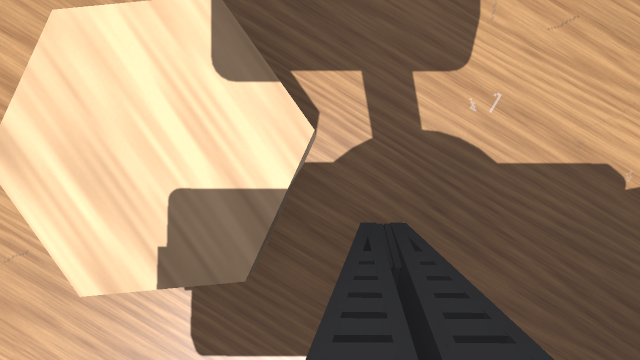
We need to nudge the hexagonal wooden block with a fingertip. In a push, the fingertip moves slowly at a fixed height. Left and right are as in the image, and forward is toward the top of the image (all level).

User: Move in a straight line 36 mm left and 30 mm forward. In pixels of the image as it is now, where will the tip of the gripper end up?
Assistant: (256, 138)

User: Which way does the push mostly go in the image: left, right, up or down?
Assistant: left

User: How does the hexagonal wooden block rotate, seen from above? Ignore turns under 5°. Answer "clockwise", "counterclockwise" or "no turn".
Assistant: counterclockwise

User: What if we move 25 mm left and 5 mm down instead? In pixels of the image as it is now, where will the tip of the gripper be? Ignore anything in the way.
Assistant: (297, 237)
